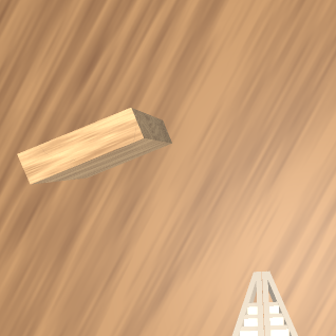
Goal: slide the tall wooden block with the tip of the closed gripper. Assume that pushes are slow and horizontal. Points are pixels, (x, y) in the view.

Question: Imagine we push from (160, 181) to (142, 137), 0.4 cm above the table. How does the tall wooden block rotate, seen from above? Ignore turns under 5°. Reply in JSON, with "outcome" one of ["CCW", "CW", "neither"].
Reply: {"outcome": "CCW"}
